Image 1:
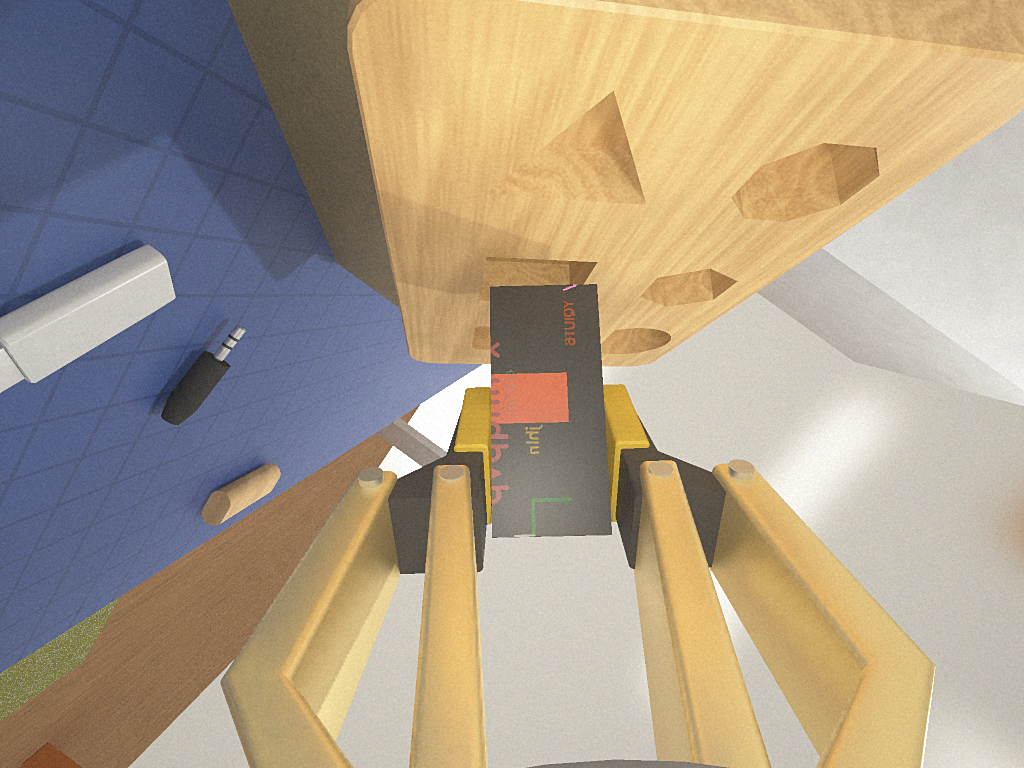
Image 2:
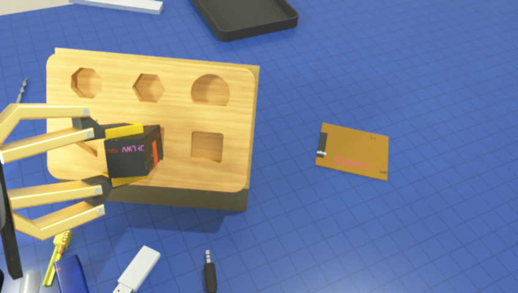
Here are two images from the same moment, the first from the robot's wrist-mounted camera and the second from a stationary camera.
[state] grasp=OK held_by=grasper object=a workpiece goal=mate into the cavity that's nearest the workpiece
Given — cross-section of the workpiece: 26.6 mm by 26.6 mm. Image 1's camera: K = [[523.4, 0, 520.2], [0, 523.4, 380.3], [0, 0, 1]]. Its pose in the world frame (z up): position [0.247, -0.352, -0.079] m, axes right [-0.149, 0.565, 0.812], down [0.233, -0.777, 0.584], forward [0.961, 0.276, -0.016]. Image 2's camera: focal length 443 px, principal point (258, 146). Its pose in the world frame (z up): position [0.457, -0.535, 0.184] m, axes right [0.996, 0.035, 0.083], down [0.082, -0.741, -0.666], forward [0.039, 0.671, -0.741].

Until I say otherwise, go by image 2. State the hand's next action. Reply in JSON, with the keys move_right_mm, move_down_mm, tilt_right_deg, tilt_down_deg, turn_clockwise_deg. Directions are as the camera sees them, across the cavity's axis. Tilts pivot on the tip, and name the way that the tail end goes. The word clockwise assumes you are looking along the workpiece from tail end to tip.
{"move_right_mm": -0.6, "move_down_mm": 2.2, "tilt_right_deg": 0, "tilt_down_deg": 0, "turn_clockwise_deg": 9}
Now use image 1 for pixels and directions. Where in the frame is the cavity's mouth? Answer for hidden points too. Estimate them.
(533, 282)
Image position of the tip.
(541, 305)
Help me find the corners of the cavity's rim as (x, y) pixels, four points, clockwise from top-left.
(486, 256), (597, 262), (570, 303), (478, 300)
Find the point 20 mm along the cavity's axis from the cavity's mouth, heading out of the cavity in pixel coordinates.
(535, 353)
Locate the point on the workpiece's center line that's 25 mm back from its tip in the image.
(544, 394)
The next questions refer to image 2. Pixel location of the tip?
(145, 141)
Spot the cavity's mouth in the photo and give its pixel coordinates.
(146, 142)
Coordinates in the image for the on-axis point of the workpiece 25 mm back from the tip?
(138, 147)
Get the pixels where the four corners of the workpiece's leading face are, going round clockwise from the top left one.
(127, 126), (160, 124), (163, 156), (131, 158)
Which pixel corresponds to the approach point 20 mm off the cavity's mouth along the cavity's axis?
(140, 147)
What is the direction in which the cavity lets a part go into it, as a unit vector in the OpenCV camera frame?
[-0.02, -0.21, 0.98]
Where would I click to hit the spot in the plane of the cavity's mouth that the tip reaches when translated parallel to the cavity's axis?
(147, 140)
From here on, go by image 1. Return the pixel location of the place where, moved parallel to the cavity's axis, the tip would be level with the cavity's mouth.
(540, 283)
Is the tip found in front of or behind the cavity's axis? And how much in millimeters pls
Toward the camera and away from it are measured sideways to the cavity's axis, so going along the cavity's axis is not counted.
0.9 mm behind
